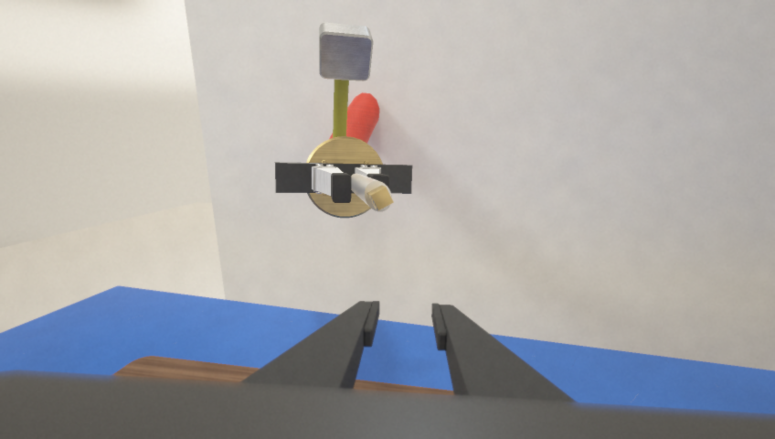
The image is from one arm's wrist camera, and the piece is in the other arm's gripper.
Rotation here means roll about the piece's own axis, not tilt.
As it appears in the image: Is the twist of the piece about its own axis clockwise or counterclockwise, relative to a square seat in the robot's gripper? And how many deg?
Counterclockwise, 28°
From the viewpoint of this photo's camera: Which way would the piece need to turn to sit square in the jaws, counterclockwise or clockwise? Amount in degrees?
Clockwise, 28°
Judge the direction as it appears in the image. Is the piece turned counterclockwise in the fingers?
Yes
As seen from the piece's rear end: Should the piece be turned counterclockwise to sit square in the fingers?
Yes
